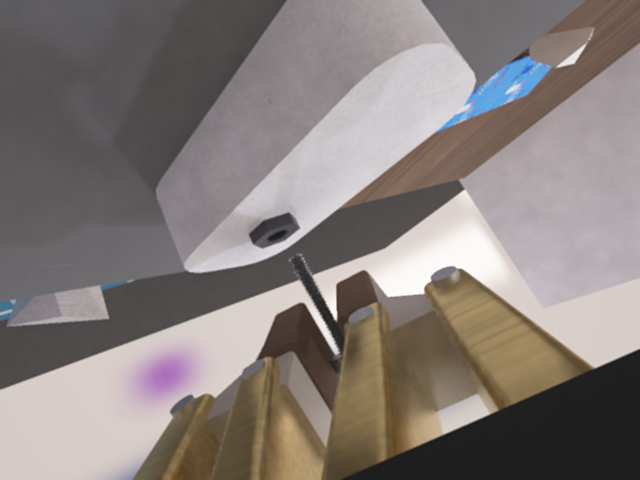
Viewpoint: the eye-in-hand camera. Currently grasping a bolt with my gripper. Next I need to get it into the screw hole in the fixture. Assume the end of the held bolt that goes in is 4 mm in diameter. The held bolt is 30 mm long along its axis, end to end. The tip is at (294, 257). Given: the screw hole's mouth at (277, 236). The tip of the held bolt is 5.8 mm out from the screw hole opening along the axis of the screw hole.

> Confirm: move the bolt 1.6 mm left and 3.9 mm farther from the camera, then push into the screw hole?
No. That move goes the wrong way. Tilt the bolt's rear end 3.2 degrees left and 3.7 degrees closer to the camera, pivoting on its tip. Move the bolt 1.6 mm left and 3.9 mm closer to the camera. Then push it straight in.

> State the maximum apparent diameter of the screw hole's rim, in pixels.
21 px

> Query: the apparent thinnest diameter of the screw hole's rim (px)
7 px

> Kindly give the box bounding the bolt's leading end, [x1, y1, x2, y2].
[287, 253, 301, 260]

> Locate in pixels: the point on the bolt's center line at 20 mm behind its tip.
(333, 326)

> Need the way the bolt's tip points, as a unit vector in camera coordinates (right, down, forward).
[-0.49, -0.85, 0.18]

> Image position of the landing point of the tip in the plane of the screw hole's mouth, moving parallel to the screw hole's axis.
(285, 237)

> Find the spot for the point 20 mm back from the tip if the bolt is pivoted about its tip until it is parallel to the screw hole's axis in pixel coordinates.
(329, 329)
